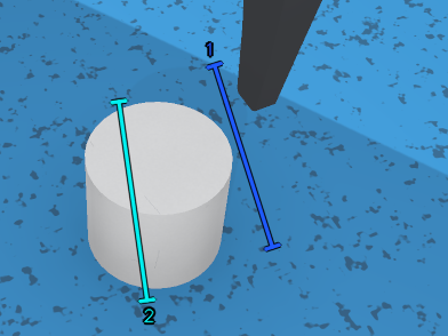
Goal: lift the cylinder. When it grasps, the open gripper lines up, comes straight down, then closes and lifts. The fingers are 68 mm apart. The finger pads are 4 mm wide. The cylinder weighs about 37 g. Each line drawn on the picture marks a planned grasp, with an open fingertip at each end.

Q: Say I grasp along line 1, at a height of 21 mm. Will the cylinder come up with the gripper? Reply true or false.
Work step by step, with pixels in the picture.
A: Open fingertips: [214, 65] and [272, 247]
Way in: clear.
Between the pads: nothing. They close 4 mm to the side of it.
Answer: false
